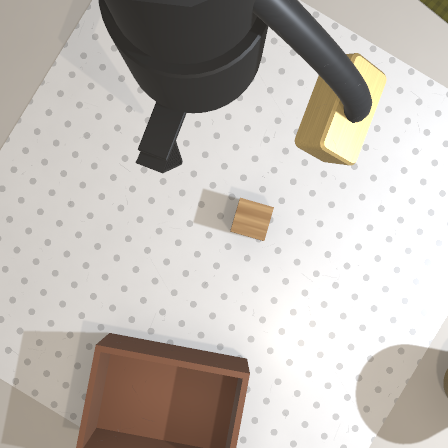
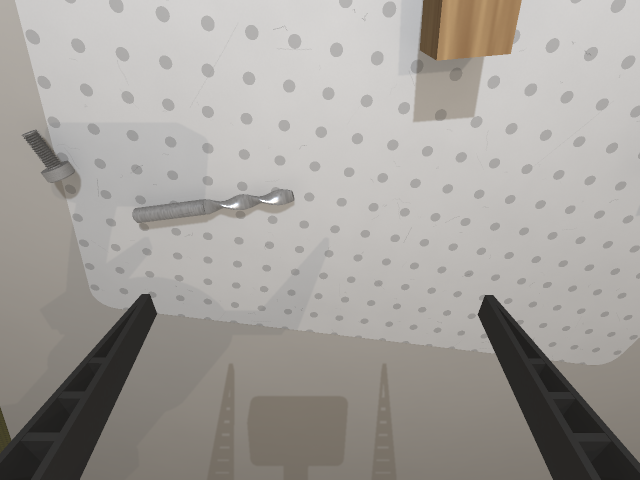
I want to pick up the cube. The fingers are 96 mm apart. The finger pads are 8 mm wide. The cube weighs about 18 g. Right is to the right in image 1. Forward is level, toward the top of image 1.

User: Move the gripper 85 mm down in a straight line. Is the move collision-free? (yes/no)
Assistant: yes
